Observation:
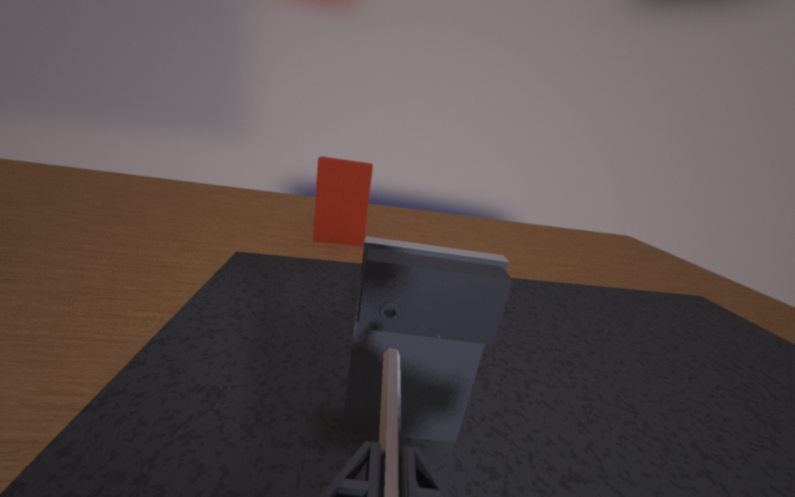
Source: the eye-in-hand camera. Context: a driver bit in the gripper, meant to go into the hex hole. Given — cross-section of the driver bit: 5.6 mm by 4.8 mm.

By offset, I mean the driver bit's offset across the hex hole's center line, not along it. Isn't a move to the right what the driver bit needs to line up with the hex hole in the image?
No
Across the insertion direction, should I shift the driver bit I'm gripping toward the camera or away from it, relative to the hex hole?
I should shift it away from the camera.
